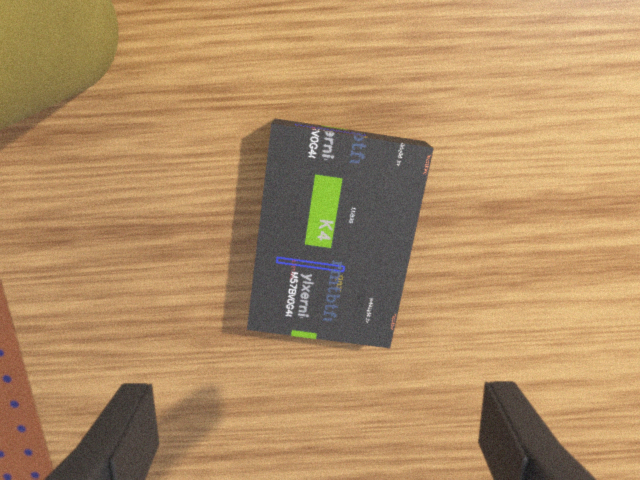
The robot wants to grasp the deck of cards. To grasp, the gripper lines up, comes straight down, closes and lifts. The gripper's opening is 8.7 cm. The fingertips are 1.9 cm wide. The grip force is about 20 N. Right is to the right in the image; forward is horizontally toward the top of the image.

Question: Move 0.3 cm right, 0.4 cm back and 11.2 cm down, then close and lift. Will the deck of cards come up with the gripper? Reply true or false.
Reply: true

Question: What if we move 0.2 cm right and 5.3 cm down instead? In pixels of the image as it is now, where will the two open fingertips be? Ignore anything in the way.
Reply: (202, 322) and (444, 320)

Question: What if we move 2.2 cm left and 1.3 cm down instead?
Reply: (94, 385) and (394, 384)

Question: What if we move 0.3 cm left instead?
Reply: (145, 414) and (470, 412)
